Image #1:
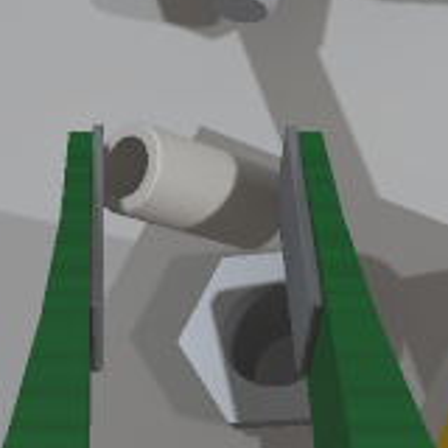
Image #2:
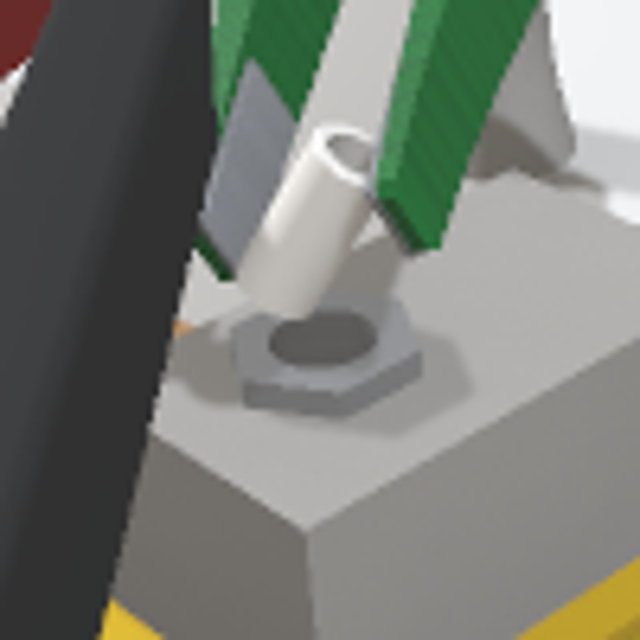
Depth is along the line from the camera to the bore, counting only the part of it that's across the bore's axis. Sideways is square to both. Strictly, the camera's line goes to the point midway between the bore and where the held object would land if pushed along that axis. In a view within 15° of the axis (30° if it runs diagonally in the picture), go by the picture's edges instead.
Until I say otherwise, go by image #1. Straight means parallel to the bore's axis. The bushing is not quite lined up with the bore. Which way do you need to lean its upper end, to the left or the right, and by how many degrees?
To the right, 29.8°
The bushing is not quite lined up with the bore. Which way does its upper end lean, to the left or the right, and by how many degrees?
To the left, 29.8°
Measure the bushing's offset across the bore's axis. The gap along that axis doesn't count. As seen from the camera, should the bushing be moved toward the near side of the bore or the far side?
near
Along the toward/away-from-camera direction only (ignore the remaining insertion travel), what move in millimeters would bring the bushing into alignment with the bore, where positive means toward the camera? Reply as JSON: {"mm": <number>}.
{"mm": 9.0}
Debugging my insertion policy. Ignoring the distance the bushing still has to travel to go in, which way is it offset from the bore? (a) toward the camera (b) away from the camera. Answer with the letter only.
b
